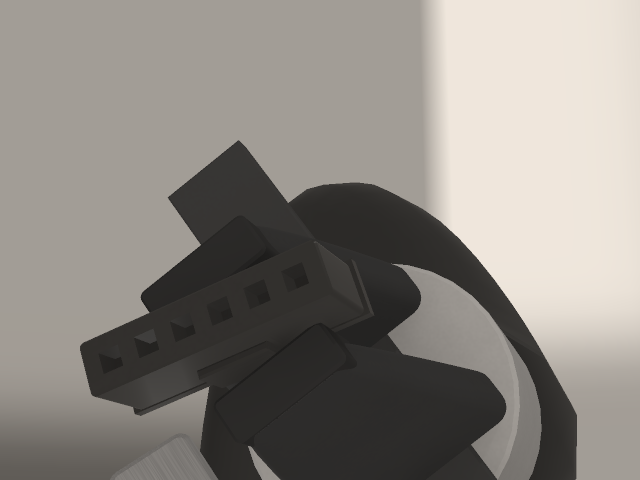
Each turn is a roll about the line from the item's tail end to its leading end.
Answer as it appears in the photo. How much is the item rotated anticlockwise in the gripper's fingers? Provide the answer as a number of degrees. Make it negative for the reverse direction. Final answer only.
-16
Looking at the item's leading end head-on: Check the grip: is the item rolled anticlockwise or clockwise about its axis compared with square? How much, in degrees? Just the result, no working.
16 deg clockwise
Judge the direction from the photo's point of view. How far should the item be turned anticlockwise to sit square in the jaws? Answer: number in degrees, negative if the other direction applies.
16
